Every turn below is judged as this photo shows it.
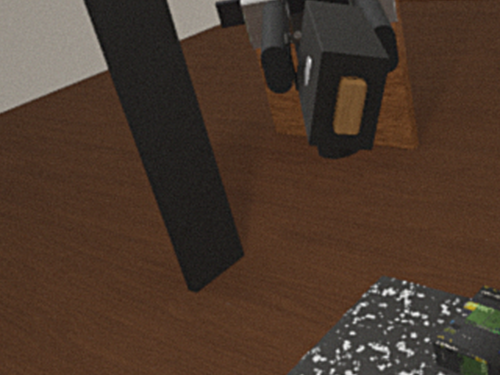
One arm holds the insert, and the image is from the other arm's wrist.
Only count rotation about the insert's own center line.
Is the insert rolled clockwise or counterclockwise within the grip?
clockwise
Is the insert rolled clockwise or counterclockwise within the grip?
clockwise
